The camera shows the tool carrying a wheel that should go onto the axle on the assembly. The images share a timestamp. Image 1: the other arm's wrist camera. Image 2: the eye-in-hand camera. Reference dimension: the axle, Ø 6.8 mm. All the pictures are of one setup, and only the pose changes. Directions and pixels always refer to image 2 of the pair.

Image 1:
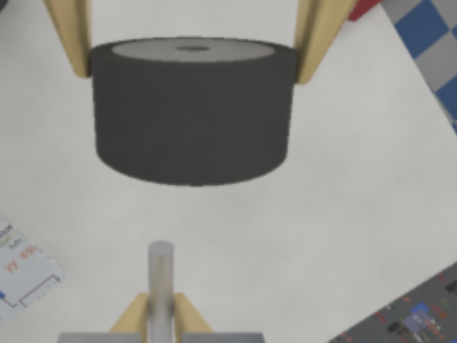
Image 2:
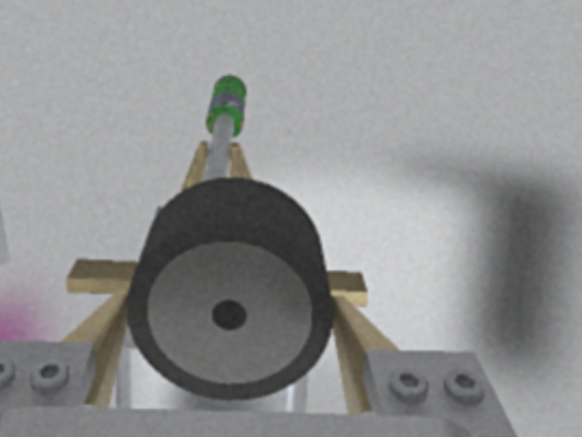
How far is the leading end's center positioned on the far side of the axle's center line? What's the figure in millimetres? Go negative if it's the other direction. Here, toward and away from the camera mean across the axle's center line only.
+5.9
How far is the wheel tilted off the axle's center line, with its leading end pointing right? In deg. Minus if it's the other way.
0
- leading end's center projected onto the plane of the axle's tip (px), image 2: (237, 201)

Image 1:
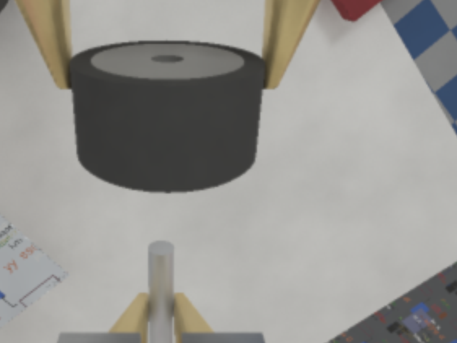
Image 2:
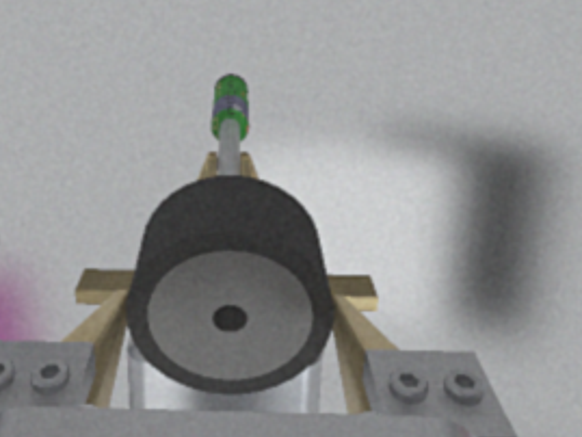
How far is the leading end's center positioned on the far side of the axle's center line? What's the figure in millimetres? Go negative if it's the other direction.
+0.6
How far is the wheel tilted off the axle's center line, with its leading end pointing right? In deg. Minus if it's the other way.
0
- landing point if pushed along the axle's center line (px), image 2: (232, 196)
